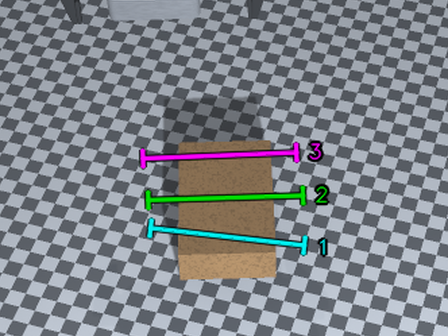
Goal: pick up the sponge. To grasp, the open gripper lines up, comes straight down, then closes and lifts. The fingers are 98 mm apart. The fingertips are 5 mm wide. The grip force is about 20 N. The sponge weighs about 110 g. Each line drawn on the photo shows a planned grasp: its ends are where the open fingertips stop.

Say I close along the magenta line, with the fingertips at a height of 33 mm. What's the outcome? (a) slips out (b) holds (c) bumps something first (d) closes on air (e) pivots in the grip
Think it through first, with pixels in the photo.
Open fingertips: (142, 158) and (296, 152)
Way in: clear.
Between the pads: nothing. They close 7 mm short of it.
Answer: d
